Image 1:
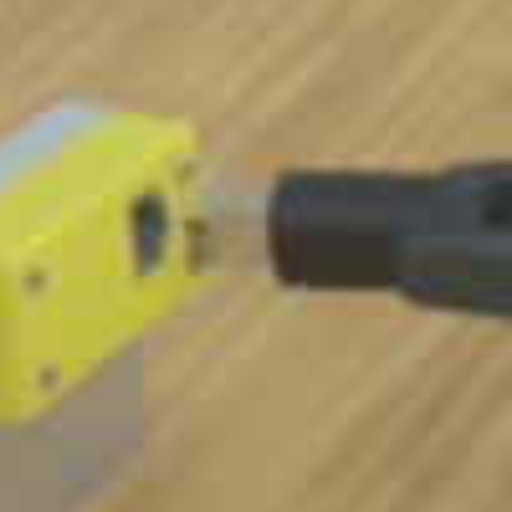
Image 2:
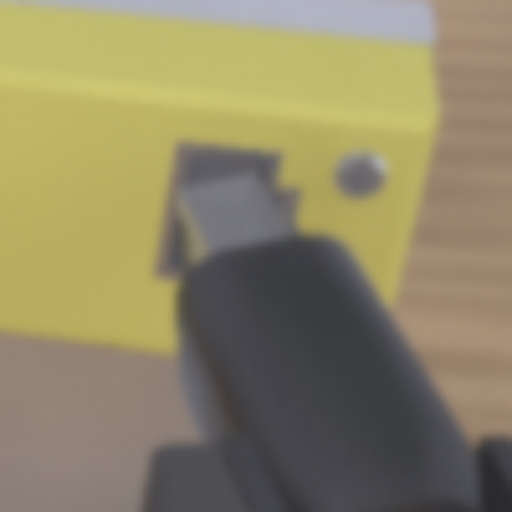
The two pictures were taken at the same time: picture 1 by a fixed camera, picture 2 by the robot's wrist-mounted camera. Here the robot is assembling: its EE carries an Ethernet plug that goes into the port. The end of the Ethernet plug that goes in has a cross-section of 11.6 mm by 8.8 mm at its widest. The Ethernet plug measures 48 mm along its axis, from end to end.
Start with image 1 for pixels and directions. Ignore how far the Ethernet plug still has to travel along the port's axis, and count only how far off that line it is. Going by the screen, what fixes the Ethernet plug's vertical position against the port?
Bring it lower
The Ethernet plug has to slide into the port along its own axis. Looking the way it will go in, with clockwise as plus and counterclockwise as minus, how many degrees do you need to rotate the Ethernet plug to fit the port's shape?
+13.6°
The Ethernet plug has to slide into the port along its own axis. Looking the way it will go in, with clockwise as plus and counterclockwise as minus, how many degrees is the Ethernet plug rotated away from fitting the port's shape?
-13.6°
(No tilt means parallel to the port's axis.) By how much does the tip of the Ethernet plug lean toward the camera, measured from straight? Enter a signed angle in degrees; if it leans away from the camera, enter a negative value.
13.4°
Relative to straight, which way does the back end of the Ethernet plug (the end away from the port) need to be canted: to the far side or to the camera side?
Camera side
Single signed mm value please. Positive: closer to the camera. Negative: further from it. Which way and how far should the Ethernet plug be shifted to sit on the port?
-1
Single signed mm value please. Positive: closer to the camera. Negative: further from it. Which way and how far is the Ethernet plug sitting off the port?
1
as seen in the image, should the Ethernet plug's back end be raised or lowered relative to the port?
it should be lowered.
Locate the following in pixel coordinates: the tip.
[188, 226]
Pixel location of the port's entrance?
[146, 232]
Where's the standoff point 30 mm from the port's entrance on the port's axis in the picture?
[309, 260]
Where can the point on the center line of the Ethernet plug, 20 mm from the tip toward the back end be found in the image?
[311, 229]
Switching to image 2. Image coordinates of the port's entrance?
[216, 216]
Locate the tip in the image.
[220, 237]
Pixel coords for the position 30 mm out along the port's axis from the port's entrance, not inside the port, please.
[206, 392]
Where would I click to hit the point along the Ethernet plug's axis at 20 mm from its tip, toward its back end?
[284, 360]
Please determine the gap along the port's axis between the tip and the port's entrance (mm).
8
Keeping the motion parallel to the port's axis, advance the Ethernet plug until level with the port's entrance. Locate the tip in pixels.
[222, 195]
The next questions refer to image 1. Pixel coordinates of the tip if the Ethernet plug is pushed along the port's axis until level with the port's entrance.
[145, 219]
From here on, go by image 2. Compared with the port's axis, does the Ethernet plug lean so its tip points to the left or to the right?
left
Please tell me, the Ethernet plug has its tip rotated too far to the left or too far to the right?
Too far to the left.
